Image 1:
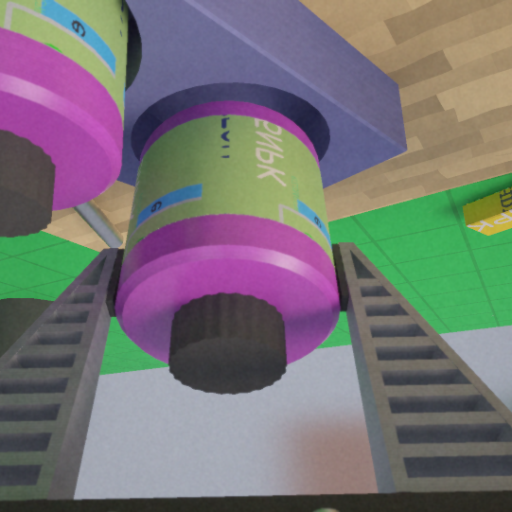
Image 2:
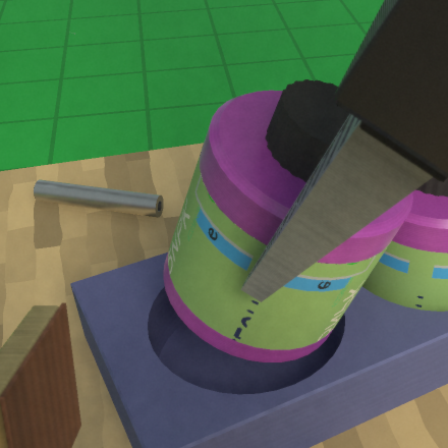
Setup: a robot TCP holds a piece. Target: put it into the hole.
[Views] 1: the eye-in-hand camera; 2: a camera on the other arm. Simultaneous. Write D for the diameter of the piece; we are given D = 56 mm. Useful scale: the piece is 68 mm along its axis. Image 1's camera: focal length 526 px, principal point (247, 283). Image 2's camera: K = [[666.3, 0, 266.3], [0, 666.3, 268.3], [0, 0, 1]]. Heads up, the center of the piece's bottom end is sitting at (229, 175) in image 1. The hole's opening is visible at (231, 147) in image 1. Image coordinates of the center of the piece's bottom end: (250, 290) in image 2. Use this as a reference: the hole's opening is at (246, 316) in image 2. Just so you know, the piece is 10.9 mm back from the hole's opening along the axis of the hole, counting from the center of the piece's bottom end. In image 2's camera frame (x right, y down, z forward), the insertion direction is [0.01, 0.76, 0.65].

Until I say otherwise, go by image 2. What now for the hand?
Tilt the piece's tail end 19° left and 7° to the far side, pivoting on its leading end. Then guide it straight in.
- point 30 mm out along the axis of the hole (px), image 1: (233, 233)
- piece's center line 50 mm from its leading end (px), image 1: (228, 305)
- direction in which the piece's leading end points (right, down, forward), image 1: [-0.01, -0.79, 0.61]
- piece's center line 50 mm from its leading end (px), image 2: (308, 170)
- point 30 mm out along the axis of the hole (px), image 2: (243, 243)
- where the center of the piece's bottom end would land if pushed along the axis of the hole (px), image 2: (251, 315)
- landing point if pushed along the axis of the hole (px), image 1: (229, 145)
